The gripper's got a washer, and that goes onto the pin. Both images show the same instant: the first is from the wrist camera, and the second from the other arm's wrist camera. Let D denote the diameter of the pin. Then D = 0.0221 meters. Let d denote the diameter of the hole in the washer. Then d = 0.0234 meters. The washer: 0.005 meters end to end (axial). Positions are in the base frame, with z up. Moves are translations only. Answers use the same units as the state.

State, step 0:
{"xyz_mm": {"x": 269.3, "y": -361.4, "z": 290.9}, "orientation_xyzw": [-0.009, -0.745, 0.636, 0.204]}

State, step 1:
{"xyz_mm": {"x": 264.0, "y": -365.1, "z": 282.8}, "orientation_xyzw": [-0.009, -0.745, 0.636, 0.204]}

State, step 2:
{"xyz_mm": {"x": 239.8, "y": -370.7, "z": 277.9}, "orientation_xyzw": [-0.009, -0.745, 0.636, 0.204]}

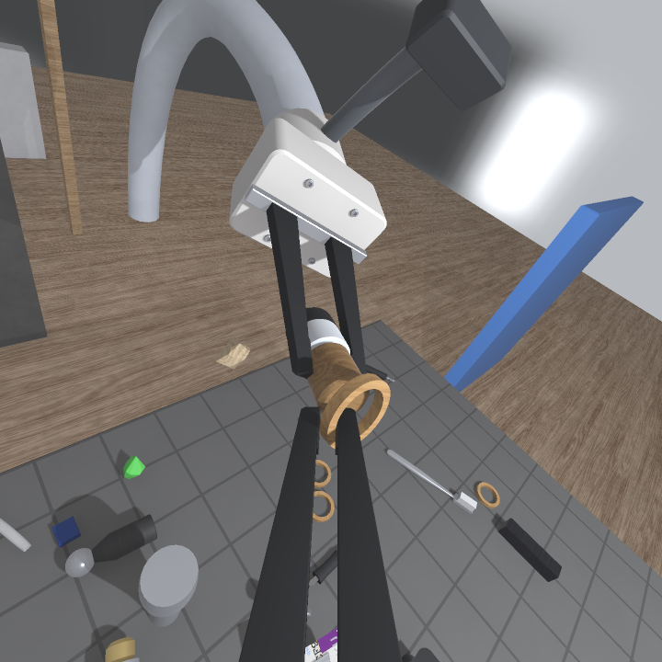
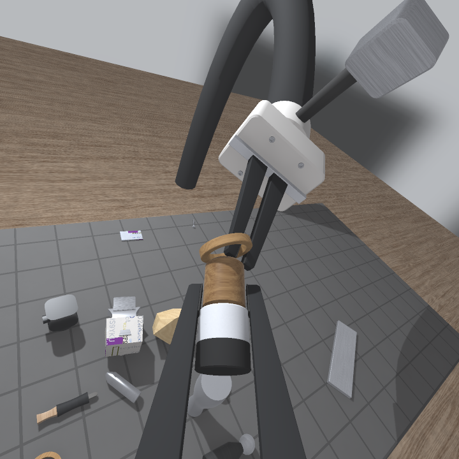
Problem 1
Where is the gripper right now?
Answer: {"x": 239.8, "y": -370.7, "z": 277.9}
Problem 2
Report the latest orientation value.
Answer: [-0.009, -0.745, 0.636, 0.204]
